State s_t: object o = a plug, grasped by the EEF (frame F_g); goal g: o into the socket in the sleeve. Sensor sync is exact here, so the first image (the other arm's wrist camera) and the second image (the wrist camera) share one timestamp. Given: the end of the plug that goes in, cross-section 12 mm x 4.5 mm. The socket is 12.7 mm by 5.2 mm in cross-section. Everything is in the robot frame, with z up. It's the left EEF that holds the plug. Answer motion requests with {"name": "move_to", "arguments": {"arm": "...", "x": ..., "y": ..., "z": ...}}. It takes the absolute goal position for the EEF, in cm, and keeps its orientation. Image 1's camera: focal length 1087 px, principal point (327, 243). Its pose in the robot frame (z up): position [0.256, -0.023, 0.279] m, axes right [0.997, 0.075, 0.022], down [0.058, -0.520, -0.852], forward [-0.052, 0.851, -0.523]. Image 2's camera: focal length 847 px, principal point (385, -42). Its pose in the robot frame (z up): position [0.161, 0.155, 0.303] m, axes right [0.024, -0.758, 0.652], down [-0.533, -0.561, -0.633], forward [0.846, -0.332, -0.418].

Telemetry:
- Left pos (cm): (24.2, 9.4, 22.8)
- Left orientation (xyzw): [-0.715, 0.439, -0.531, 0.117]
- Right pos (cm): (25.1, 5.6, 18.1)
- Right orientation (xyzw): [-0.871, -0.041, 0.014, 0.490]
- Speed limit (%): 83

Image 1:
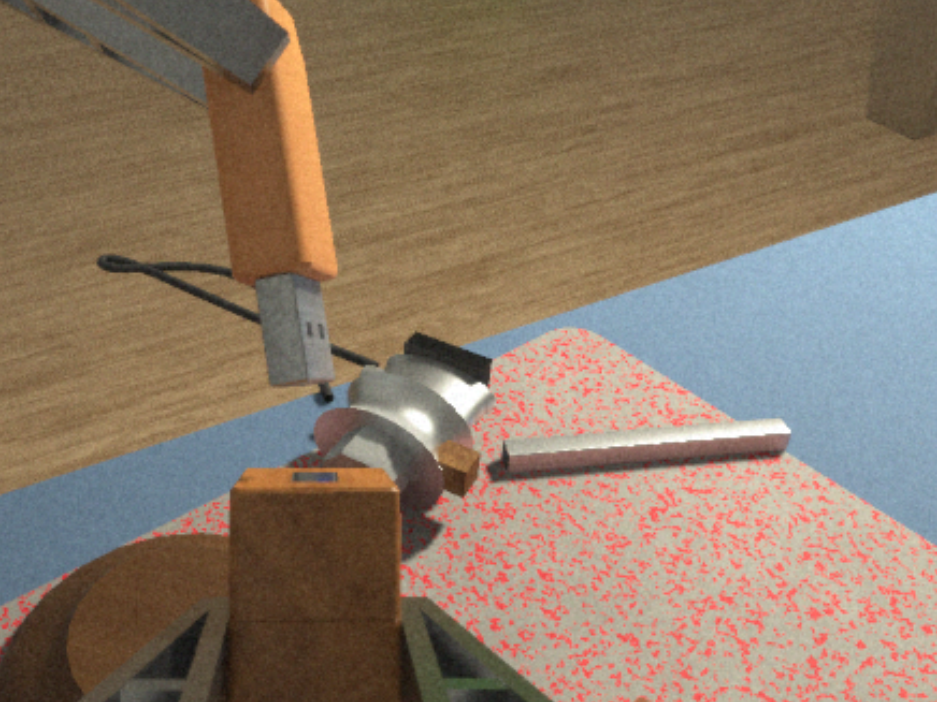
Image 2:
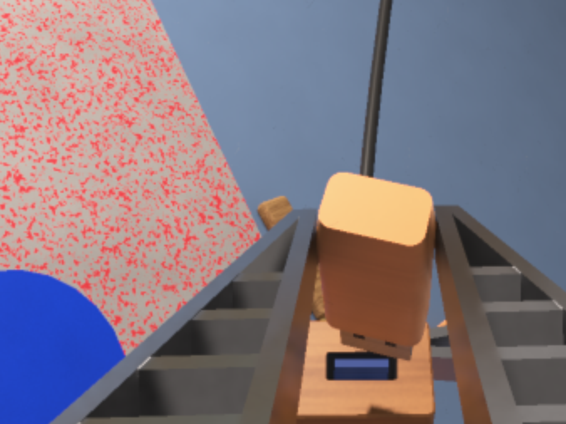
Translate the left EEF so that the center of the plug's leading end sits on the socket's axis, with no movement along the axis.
{"name": "move_to", "arguments": {"arm": "left", "x": 24.3, "y": 9.6, "z": 22.6}}
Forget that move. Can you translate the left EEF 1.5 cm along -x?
{"name": "move_to", "arguments": {"arm": "left", "x": 22.7, "y": 9.4, "z": 22.8}}
